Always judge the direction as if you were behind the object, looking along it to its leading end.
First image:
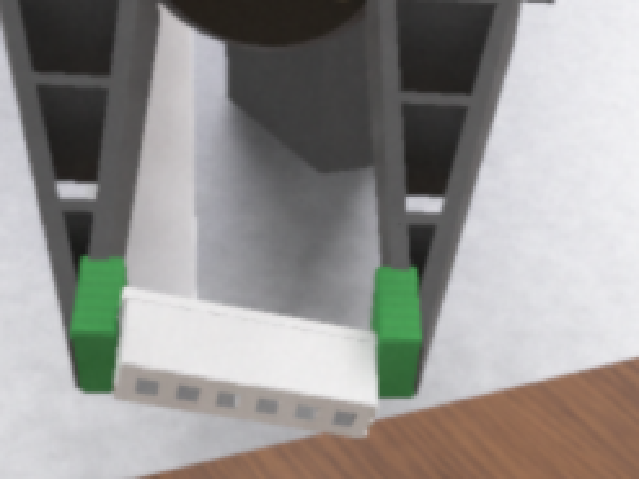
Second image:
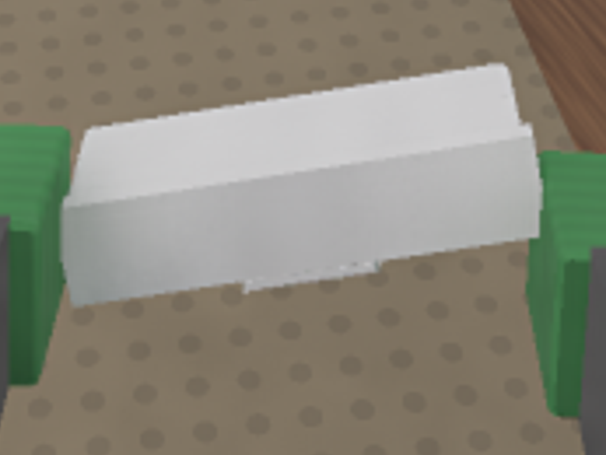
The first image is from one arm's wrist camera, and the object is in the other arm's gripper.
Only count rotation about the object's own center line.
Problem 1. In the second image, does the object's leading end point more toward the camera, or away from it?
away
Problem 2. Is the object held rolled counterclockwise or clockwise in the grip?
counterclockwise
